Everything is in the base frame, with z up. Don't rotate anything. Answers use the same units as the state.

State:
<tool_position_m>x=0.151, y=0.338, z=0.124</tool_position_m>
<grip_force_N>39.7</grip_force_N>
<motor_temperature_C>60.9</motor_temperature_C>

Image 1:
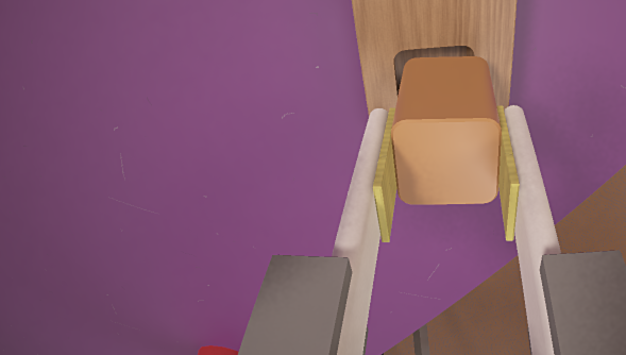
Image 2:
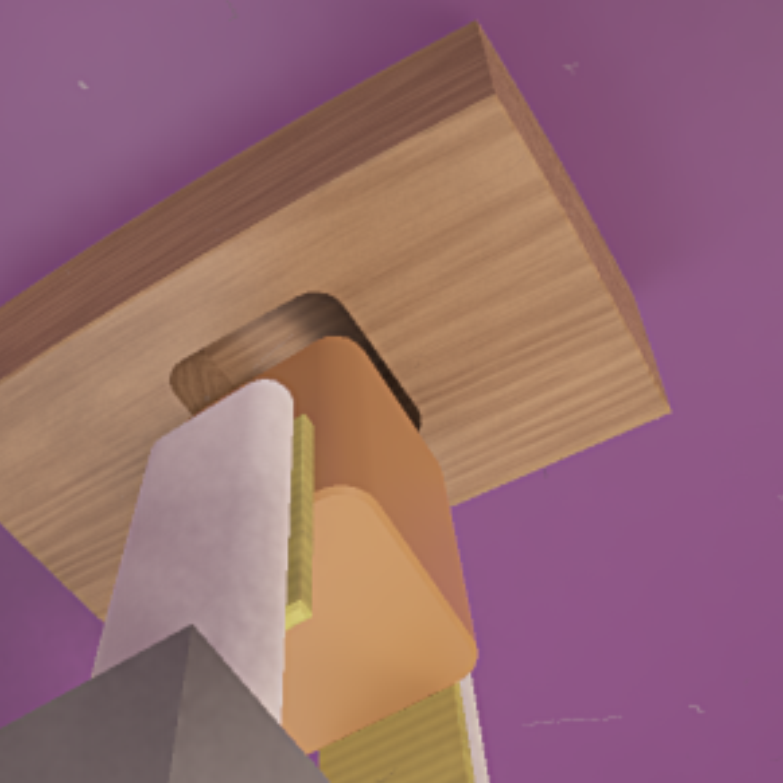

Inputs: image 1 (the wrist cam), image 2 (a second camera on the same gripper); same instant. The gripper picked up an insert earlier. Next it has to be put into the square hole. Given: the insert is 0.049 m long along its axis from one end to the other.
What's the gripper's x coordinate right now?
0.151
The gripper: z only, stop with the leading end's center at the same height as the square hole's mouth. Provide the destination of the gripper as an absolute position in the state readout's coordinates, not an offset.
x=0.151, y=0.338, z=0.111
